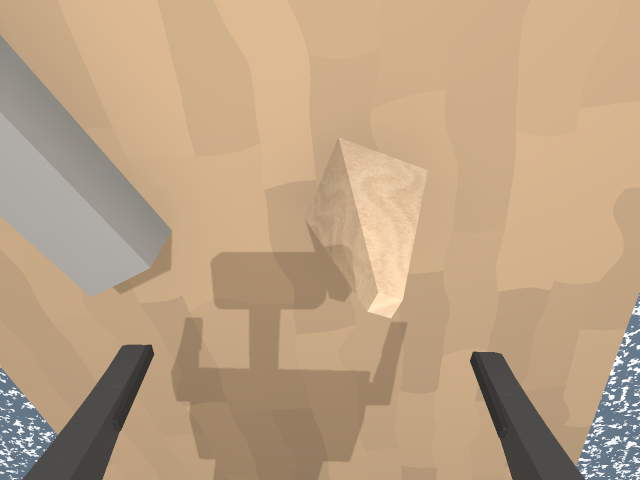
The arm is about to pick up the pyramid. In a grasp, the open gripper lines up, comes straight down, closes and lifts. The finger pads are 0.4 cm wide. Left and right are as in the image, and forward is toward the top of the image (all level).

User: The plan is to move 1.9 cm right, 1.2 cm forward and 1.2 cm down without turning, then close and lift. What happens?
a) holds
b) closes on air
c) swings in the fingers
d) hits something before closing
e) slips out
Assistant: a

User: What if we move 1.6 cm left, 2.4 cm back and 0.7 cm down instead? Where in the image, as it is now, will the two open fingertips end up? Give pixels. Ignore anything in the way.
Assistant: (127, 382) and (401, 387)

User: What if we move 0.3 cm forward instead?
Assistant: (150, 343) and (473, 350)

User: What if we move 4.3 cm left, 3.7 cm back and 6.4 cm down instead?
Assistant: (125, 299) and (321, 303)
